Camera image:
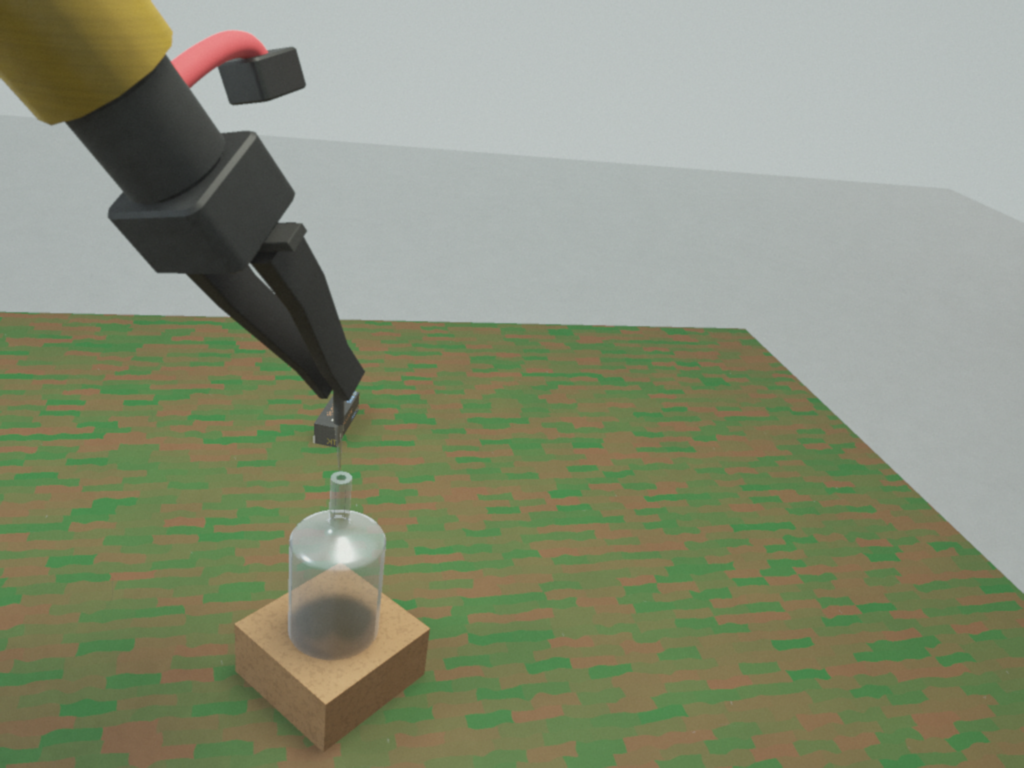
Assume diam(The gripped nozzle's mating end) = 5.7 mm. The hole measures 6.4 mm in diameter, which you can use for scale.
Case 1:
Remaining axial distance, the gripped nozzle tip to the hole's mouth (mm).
6.4 mm
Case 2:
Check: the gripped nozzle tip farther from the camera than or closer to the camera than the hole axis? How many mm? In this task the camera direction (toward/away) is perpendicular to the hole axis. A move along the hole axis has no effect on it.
2.0 mm closer
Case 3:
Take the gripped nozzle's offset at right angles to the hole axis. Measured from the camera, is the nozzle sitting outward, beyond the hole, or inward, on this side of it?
Inward
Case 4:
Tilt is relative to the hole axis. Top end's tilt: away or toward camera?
away
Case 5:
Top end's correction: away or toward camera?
toward
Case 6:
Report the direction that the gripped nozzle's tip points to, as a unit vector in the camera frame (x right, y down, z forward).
[-0.08, 0.89, 0.45]
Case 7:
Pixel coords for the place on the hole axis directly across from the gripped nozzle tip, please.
(341, 469)
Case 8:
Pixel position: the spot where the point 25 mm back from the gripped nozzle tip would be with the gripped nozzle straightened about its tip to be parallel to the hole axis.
(341, 437)
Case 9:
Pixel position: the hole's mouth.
(341, 477)
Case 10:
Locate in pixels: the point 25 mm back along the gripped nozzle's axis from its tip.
(339, 436)
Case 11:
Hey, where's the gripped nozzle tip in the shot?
(339, 471)
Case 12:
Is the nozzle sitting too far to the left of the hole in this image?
Yes
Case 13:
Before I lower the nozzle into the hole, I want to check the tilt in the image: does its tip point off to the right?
Yes
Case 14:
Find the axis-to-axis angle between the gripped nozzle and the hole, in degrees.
4
